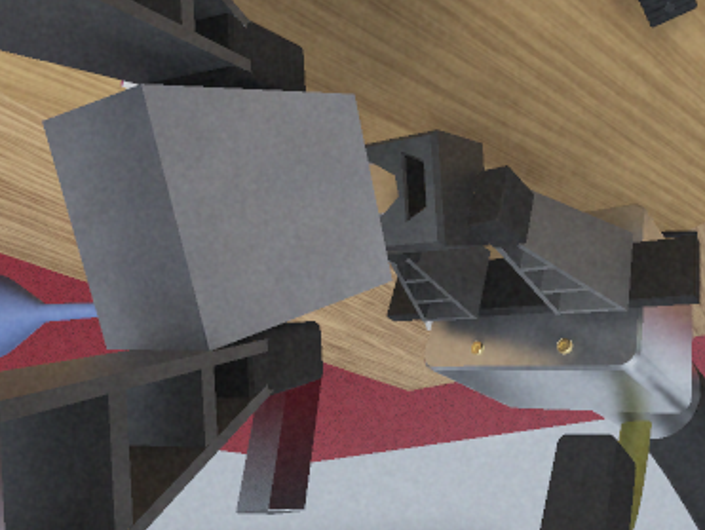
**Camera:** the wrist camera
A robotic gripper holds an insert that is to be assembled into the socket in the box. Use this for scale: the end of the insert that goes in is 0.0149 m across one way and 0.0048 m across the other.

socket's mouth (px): (414, 185)
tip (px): (393, 186)
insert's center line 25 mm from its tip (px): (303, 201)
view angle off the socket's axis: 38.3°
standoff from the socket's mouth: 10.9 mm
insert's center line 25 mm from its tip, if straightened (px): (303, 174)
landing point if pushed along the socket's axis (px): (423, 190)
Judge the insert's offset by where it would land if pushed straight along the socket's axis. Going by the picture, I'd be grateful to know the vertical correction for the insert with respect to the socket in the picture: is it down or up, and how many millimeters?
Up, 1.0 mm
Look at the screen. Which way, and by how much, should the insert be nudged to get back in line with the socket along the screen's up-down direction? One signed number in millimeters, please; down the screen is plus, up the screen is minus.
-1.0 mm
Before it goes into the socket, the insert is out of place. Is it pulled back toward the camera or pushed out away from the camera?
Pulled back
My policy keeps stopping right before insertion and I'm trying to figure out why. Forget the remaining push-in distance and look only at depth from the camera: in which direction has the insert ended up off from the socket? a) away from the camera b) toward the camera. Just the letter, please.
b
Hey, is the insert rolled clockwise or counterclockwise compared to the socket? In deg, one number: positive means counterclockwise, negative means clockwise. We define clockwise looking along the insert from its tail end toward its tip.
0.0
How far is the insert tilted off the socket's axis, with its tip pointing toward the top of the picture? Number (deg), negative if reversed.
+11.4
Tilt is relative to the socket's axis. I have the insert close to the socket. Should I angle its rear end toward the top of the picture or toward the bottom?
Top
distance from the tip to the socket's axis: 3.0 mm
